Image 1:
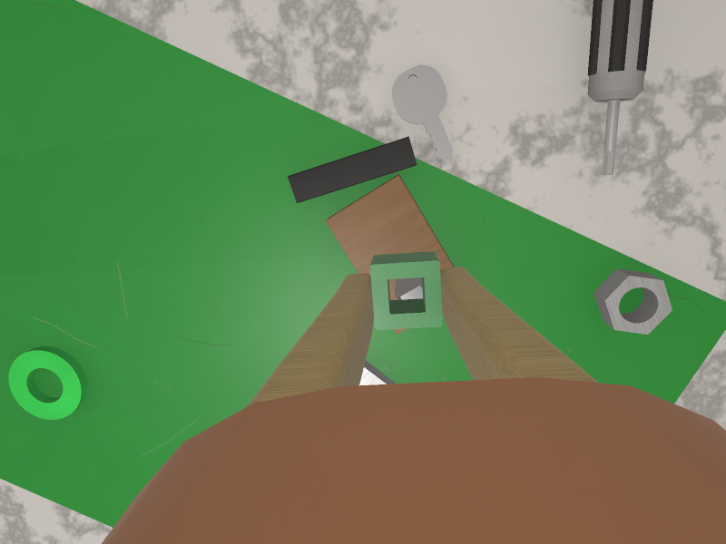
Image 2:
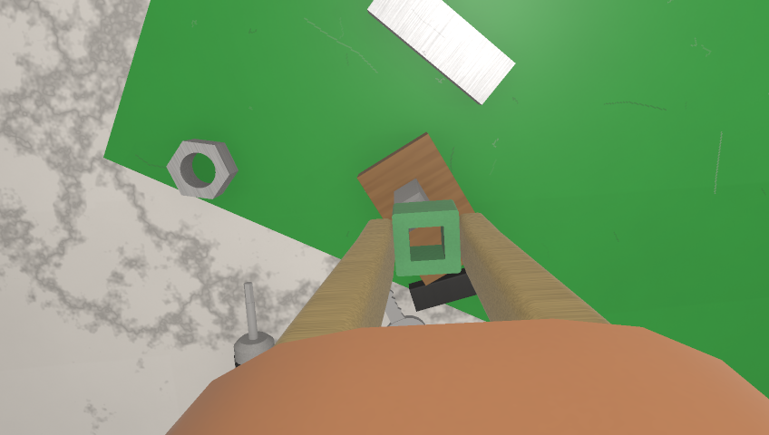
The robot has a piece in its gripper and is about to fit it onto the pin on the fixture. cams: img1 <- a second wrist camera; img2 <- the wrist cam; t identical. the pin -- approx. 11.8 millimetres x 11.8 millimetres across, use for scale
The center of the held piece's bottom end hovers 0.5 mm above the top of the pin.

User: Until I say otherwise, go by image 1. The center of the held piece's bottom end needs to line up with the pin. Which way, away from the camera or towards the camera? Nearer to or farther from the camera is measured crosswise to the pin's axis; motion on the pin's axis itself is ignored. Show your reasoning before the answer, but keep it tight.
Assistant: Image 1: leading end at [405, 283], pin at [415, 300]
Image 2: leading end at [424, 230], pin at [414, 213]
Let g be the gap along the axis, d the offset away from image 1's camera, and s the offset to the right in image 1
s ≈ -3.6 mm
In image 1 it looks -6.7 mm out along the axis: 0.29 g + 0.96 d + 0.03 s = -6.7
In image 2 it looks 7.3 mm out along the axis: 0.23 g - 0.97 d - 0.11 s = 7.3
Solving: g = 0.5 mm, d = -7.0 mm
Answer: away

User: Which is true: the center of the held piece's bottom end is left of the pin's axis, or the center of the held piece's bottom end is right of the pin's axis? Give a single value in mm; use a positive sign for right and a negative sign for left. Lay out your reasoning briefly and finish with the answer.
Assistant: Leading end at [405, 283], pin at [415, 300]
Gap along the axis ≈ 0.5 mm
Pushed straight on, it lands at [405, 283]
Its miss has a component of 9.5 px left
Scale that way ≈ 2.64 px/mm
Offset = 9.5 / 2.64 = 3.6 mm
Answer: -3.6

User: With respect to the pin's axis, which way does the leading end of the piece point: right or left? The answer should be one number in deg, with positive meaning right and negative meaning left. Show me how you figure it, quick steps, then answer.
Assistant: Leading end at [405, 283]
10 mm back along its center line: [406, 290]
If it were straight, that would be at [405, 290]
The difference has a component of 0.5 px right
At about 2.8 px/mm, that's 0.5 / 2.8 = 0.2 mm
Its back end leans asin(0.2 / 10) = 1° that way, so its leading end points left
Answer: -1

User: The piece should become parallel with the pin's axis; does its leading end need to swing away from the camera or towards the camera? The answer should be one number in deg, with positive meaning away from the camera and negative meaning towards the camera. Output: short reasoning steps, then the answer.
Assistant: If it were straight, the piece would be seen about 15° from end-on
It's seen about 14° from end-on
Its back end leans 15 - 14 = 1° towards the camera, so its leading end points away from the camera
Answer: -1

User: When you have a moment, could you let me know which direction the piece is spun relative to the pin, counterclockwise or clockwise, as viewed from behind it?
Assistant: Clockwise

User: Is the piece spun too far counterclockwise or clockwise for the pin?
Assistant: Clockwise
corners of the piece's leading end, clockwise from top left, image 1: [372, 255], [435, 250], [438, 311], [376, 315]
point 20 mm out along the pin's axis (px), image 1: [417, 317]
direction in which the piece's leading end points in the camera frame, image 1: [0.06, -0.22, 0.97]
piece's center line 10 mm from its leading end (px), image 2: [426, 237]
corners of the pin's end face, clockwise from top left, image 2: [399, 209], [418, 198], [430, 216], [410, 228]
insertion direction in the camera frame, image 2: [0.02, -0.24, 0.97]
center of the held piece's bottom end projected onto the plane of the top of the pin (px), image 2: [424, 230]
